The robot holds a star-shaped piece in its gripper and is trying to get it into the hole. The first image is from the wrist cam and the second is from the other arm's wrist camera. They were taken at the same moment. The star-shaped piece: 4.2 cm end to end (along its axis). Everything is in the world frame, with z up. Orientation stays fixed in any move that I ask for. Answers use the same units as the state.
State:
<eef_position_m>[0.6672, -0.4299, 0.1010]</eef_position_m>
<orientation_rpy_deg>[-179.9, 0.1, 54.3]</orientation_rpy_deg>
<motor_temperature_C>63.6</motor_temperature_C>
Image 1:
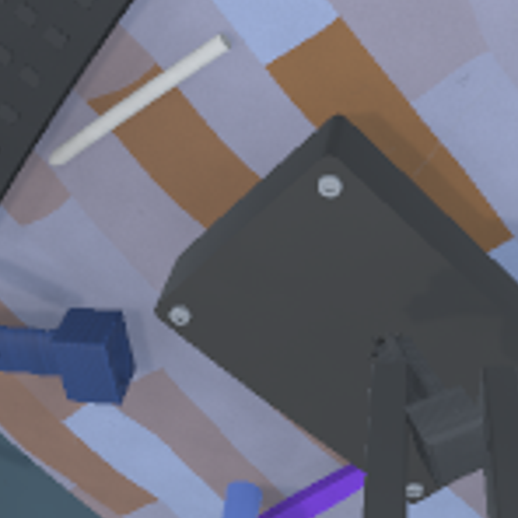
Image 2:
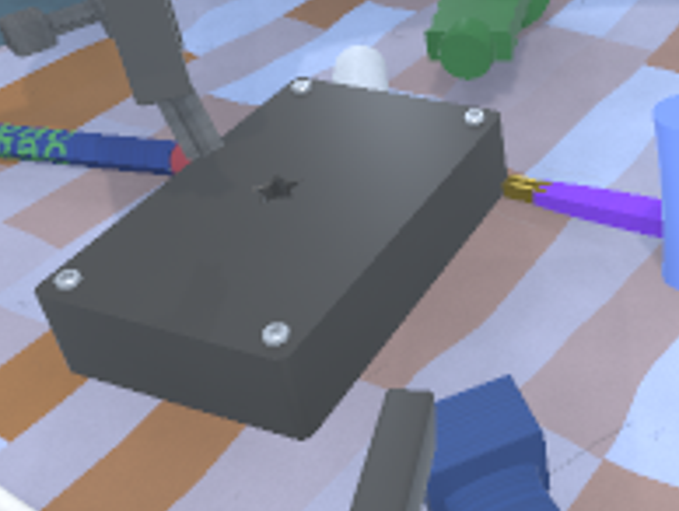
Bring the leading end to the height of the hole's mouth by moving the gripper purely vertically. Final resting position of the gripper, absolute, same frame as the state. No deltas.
[0.6672, -0.4299, 0.0873]
